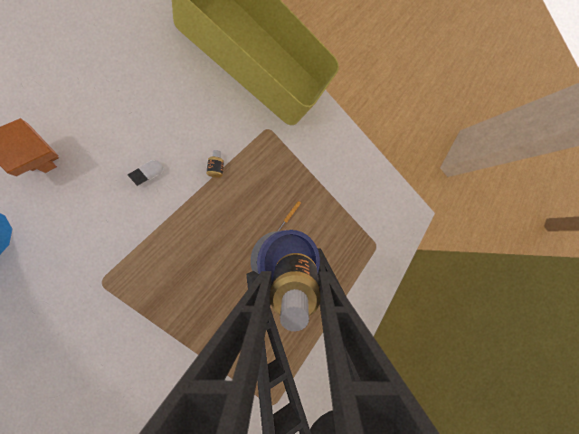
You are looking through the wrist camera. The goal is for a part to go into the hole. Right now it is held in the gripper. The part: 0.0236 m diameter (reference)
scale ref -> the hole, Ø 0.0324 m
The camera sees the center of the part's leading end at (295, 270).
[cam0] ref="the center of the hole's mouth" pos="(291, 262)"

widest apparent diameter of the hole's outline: 56 px
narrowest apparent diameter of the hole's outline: 51 px
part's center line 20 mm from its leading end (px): (295, 291)
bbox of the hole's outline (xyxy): [264, 234, 315, 290]
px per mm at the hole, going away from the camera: 1.6
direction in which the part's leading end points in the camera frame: [0.00, -0.26, 0.96]
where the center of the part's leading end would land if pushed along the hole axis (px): (292, 269)
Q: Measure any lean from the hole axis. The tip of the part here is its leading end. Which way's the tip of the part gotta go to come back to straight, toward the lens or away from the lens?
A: Toward
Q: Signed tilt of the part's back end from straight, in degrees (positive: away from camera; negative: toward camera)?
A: -18°
